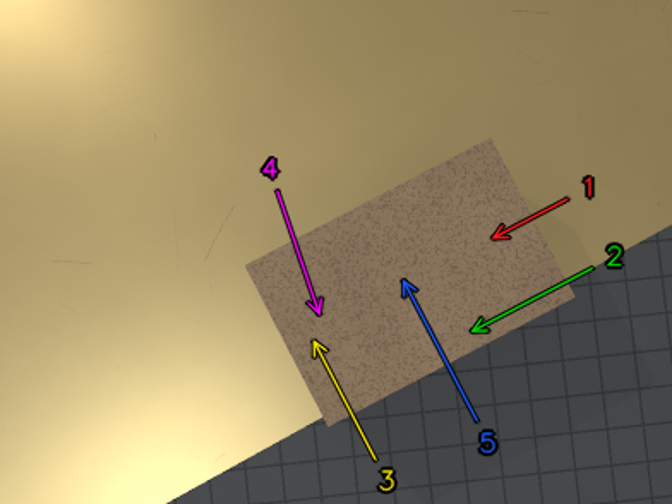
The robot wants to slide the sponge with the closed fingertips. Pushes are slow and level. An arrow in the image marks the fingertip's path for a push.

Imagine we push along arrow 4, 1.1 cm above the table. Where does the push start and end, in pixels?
From (277, 190) to (319, 313)

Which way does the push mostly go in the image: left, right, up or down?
down

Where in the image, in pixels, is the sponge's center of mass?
(405, 282)

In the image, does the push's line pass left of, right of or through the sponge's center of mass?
Left of it

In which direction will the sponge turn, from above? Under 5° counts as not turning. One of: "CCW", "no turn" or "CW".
CCW
